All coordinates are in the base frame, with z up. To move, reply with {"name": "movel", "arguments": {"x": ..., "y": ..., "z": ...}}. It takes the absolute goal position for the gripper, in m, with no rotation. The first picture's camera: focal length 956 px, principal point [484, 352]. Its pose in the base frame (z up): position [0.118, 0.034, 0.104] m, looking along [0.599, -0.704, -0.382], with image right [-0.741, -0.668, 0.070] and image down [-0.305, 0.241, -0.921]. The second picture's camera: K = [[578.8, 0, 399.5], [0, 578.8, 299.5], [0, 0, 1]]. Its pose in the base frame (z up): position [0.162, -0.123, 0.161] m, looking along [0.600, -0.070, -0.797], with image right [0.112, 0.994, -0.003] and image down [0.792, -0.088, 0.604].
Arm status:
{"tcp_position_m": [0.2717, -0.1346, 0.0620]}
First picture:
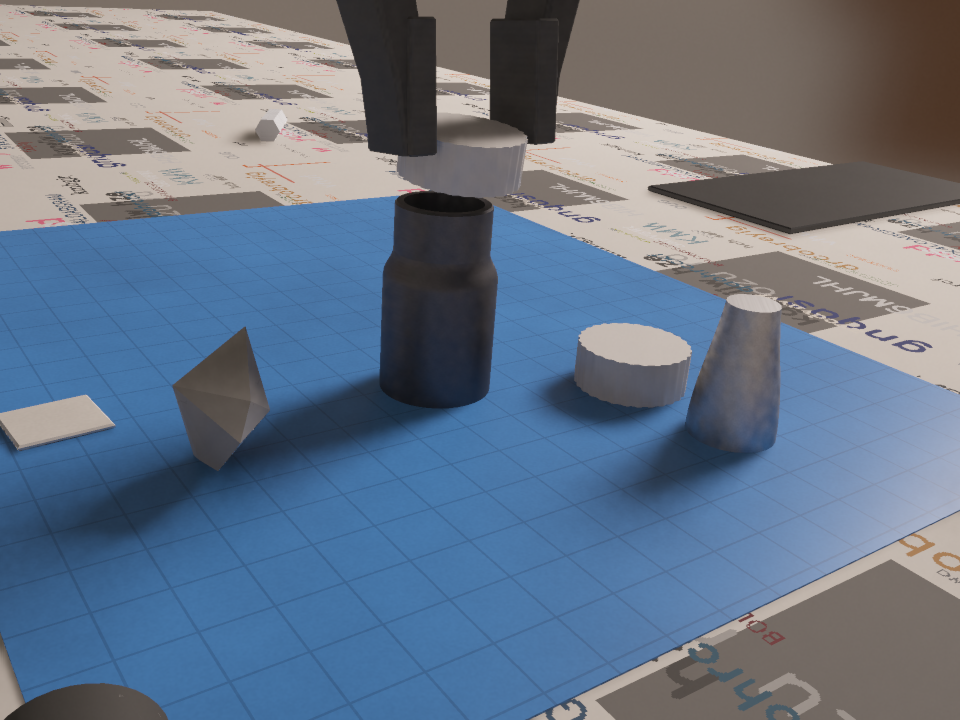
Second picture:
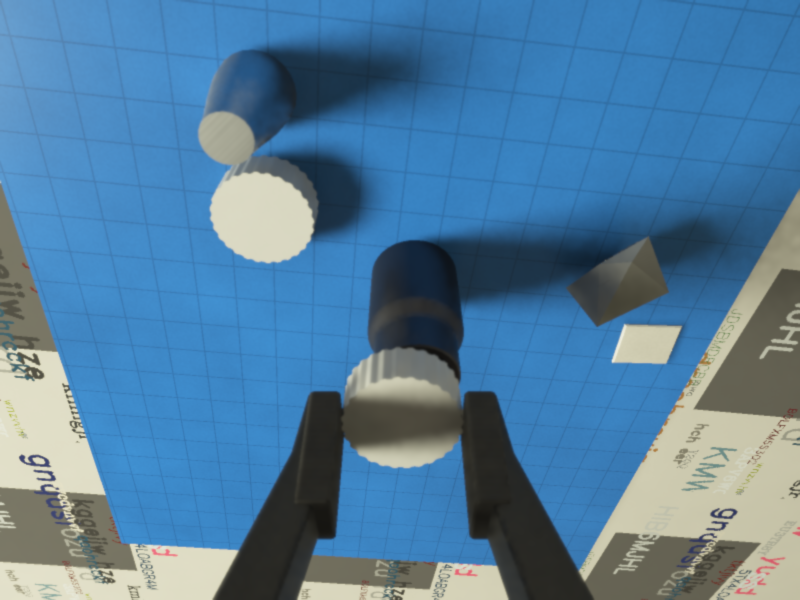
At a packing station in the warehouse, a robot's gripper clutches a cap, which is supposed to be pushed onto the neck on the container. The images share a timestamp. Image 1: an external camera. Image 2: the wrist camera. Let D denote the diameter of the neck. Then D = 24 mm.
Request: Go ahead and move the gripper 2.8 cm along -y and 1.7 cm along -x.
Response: {"name": "movel", "arguments": {"x": 0.2547, "y": -0.1626, "z": 0.0620}}
